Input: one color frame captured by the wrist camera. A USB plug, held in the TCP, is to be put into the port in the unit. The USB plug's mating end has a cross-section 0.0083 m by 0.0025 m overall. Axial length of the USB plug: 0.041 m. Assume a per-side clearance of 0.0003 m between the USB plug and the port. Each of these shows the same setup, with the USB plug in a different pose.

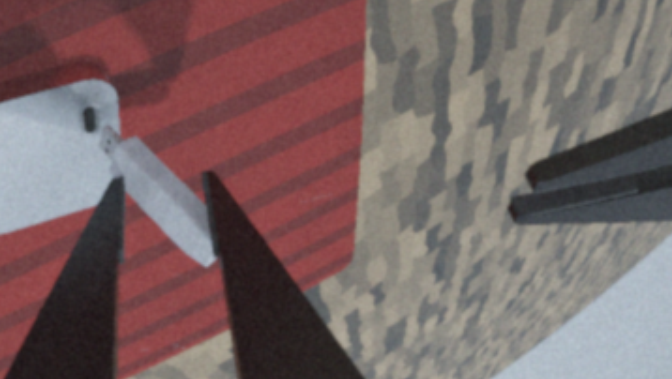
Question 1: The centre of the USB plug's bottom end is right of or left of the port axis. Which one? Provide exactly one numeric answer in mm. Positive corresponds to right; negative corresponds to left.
1.3
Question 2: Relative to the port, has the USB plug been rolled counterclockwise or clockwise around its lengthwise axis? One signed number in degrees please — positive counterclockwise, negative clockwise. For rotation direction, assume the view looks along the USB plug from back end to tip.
-8
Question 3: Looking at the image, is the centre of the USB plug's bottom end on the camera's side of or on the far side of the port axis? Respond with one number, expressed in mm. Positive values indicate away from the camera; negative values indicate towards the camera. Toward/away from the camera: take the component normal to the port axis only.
2.7

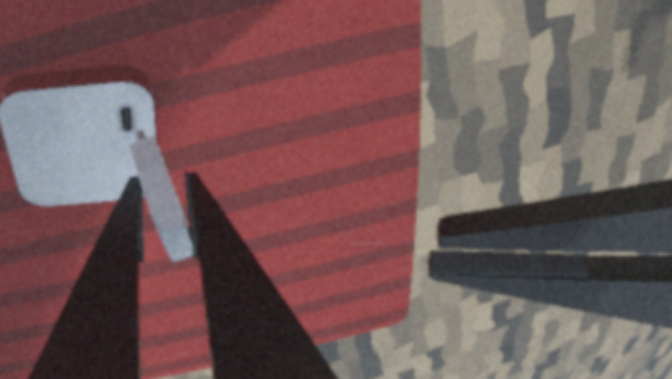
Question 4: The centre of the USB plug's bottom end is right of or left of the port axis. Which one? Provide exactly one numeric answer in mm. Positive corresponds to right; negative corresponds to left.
4.0
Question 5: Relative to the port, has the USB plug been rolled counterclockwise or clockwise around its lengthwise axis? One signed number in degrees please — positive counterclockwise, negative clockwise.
13
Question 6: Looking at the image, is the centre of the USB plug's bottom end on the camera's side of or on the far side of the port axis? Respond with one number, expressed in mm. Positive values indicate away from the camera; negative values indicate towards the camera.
-2.8

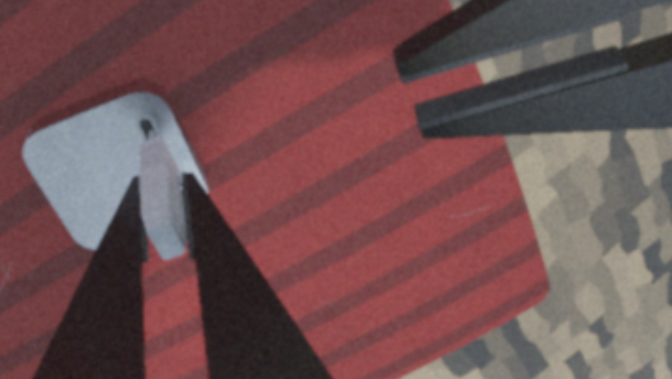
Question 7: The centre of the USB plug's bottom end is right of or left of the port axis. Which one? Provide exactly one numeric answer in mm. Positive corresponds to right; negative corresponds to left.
2.0
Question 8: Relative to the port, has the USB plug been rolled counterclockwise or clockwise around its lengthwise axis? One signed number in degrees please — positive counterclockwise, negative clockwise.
2
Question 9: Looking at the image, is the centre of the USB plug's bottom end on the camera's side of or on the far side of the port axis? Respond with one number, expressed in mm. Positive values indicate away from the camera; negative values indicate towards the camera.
0.2

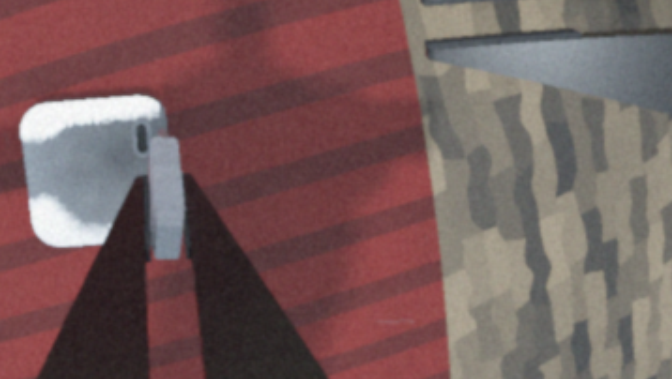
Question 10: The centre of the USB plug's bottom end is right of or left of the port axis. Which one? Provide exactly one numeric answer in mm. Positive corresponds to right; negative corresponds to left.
5.1
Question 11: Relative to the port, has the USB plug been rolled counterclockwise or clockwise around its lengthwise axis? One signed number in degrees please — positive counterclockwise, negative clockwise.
-8
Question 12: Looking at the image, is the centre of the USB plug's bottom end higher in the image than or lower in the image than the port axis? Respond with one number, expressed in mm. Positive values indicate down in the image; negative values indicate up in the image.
-3.9

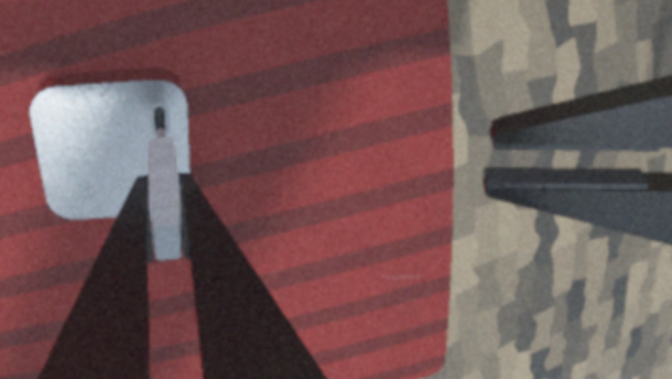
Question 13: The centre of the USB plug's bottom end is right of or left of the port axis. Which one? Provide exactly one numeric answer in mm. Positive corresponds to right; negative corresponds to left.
0.0
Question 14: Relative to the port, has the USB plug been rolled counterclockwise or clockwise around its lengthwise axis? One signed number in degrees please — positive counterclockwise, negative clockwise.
0
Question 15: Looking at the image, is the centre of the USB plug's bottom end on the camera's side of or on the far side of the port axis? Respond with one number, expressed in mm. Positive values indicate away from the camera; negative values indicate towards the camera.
0.0

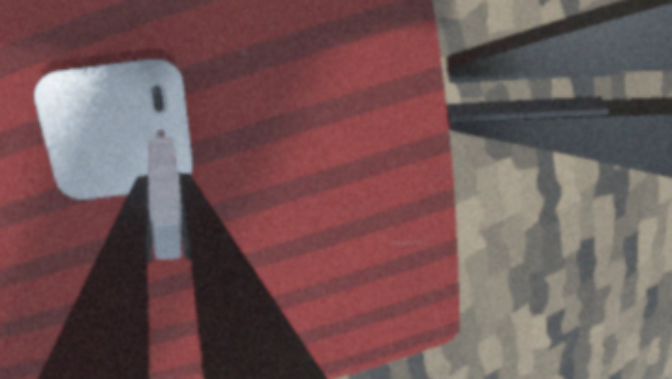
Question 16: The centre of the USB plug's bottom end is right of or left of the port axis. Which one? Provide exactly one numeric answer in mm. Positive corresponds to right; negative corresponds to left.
0.2
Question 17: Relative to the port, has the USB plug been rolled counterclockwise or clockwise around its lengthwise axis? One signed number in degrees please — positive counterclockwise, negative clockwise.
-4
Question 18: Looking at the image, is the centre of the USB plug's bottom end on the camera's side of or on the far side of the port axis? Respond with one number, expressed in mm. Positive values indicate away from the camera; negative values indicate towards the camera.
1.5

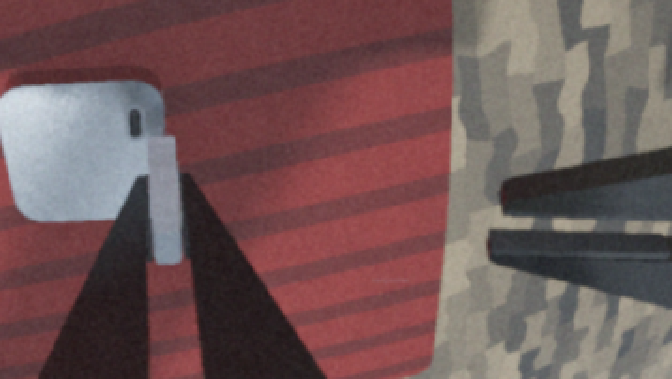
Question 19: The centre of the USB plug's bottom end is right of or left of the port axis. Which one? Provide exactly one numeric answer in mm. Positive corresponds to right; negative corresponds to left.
6.6
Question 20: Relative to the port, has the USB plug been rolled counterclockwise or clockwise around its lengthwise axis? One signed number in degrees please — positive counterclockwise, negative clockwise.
0
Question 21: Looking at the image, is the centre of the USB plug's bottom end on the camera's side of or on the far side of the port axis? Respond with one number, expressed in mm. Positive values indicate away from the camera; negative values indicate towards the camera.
5.1

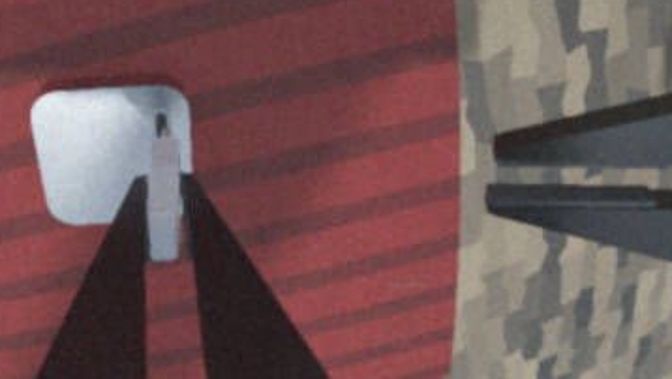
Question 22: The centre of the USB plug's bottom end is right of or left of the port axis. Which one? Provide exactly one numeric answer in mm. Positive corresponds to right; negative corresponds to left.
1.4
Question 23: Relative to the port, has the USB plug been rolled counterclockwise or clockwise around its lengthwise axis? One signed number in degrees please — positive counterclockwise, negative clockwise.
0
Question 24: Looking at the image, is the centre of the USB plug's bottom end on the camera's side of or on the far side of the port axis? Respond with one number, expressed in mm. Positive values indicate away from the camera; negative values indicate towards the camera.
-0.5
